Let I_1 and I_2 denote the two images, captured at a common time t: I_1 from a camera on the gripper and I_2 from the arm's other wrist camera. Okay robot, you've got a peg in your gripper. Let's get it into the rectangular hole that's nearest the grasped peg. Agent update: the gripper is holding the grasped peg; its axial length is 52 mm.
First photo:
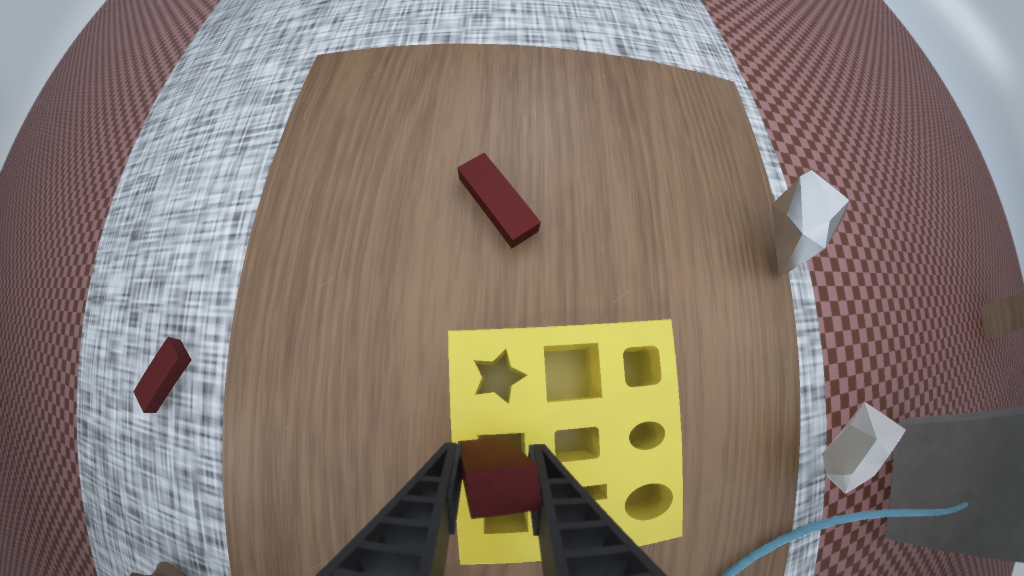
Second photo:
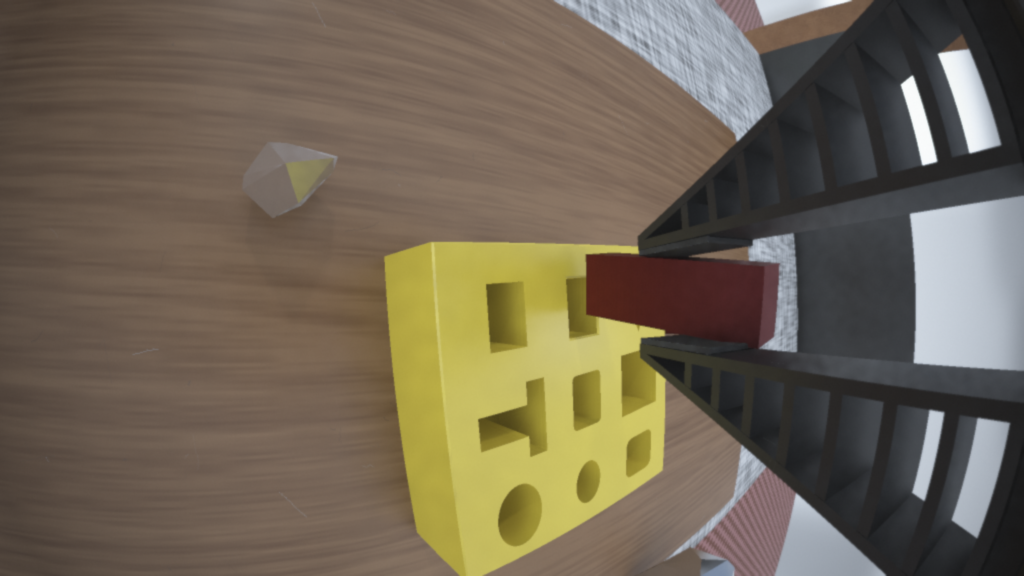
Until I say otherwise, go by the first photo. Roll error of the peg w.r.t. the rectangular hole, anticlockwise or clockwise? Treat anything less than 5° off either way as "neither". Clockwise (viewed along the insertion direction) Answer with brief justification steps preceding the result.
Across its tip, its midline runs from (459, 456) to (506, 451)
Matched to the rectangular hole, that would run from (459, 455) to (506, 453)
So it's rolled about 3° anticlockwise
Answer: neither
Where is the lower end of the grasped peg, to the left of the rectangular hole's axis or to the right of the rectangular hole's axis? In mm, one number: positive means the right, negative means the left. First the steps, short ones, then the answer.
Tip at (482, 454), rectangular hole at (501, 450)
Gap along the axis ≈ 7.4 mm
Pushed straight in, it lands at (483, 451)
Its miss has a component of 18.4 px to the left
Scale that way ≈ 2.55 px/mm
Offset = 18.4 / 2.55 = 7.2 mm
Answer: -7.2
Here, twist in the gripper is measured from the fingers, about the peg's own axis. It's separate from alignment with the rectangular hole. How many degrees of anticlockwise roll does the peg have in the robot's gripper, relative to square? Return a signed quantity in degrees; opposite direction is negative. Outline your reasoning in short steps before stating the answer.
Across its tip, its midline runs from (459, 456) to (506, 451)
Square in the fingers, that would run from (459, 454) to (506, 454)
So it's rolled about 6° anticlockwise
Answer: 6
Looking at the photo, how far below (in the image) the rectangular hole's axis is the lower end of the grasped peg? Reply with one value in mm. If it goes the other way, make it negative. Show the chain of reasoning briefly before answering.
Tip at (482, 454), rectangular hole at (501, 450)
Gap along the axis ≈ 7.4 mm
Pushed straight in, it lands at (483, 451)
Its miss has a component of 1.4 px toward the bottom of the picture
Scale that way ≈ 2.45 px/mm
Offset = 1.4 / 2.45 = 0.6 mm
Answer: 0.6
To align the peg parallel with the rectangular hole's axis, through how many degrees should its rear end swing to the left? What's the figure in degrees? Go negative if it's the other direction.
8
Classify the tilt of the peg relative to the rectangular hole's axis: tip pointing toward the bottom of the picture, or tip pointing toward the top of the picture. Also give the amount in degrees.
Up, 1°
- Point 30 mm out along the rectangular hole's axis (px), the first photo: (503, 464)
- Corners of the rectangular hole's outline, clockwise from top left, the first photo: (477, 435), (524, 432), (525, 464), (479, 466)
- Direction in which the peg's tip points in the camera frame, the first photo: [-0.17, 0.25, 0.95]
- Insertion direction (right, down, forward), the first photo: [-0.03, 0.27, 0.96]
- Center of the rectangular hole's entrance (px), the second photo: (583, 306)
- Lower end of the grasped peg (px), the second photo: (599, 282)
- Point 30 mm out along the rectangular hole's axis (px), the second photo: (666, 306)
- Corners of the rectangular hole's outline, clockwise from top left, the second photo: (567, 278), (595, 276), (598, 333), (570, 338)
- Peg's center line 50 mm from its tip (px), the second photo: (762, 303)
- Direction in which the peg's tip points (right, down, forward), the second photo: [-0.59, -0.10, 0.80]
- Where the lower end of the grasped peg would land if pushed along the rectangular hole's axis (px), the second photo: (581, 283)
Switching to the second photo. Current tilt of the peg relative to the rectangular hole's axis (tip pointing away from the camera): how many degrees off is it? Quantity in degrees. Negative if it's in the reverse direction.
1
